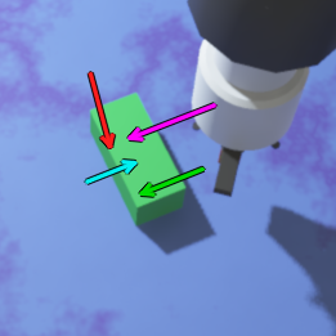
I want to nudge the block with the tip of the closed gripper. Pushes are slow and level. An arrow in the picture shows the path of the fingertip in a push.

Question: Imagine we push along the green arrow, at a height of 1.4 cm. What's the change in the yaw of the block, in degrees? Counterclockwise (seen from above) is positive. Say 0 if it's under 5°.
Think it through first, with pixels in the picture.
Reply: The push goes from (202, 169) to (141, 193).
In the picture, it goes mostly left.
The center of mass is at (136, 158).
The push's line passes below the center of mass.
Pushing left, below the center of mass, turns it clockwise.
Answer: -39
